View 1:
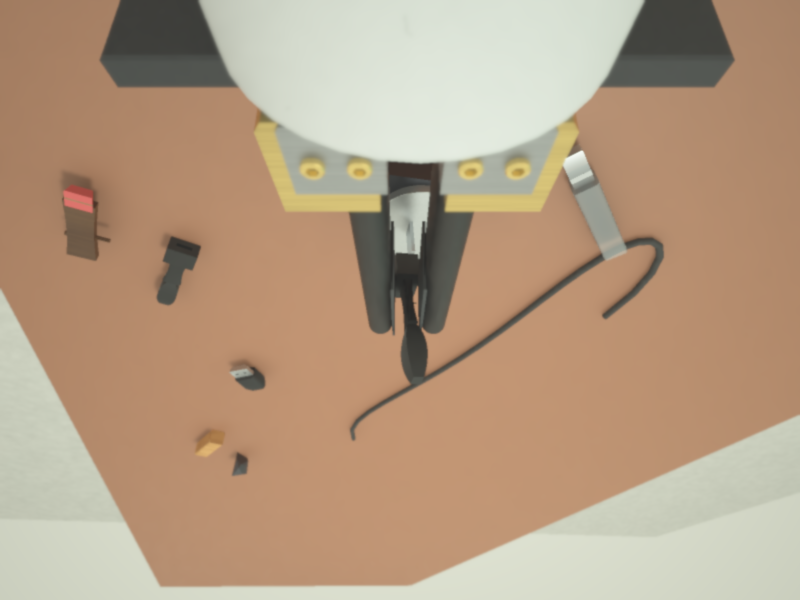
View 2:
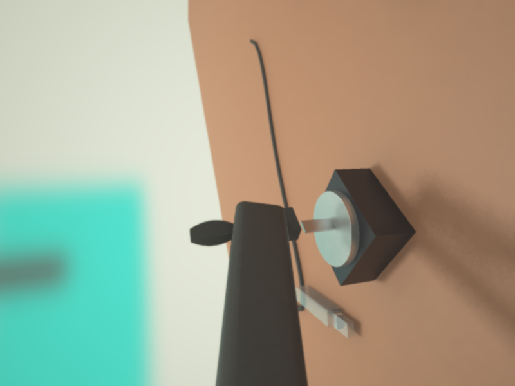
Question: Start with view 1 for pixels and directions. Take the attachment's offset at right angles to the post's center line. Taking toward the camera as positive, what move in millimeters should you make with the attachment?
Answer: -1.0 mm

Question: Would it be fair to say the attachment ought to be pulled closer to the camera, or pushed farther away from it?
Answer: pushed

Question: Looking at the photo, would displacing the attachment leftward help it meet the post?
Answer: No

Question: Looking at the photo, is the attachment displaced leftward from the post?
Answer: Yes

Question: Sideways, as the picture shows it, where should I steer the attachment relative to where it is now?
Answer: Further right

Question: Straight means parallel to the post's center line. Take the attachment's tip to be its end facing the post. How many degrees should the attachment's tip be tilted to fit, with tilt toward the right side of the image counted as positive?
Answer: 3°

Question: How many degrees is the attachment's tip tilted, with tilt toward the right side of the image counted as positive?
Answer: -3°

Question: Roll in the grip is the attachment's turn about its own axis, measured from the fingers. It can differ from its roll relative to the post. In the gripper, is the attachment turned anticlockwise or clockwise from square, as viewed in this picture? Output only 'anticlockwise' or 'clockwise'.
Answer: clockwise
